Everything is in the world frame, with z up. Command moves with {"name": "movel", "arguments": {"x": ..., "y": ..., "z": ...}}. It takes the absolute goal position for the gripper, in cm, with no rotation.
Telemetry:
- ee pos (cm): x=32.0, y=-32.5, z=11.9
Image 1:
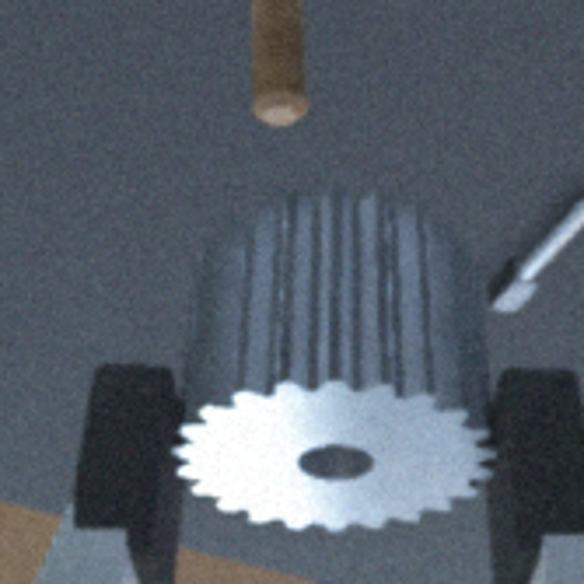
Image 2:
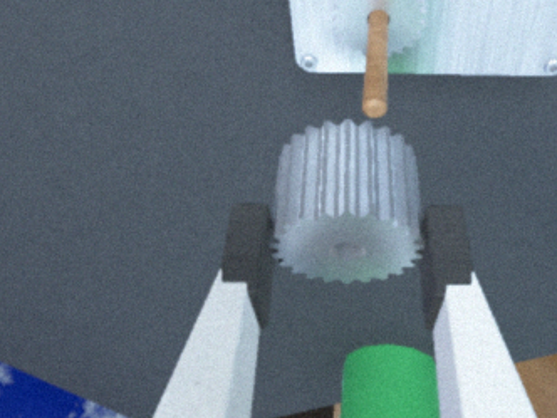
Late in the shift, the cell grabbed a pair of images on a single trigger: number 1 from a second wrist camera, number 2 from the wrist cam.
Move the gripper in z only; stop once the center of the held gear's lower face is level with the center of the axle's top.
{"name": "movel", "arguments": {"x": 32.0, "y": -32.5, "z": 9.9}}
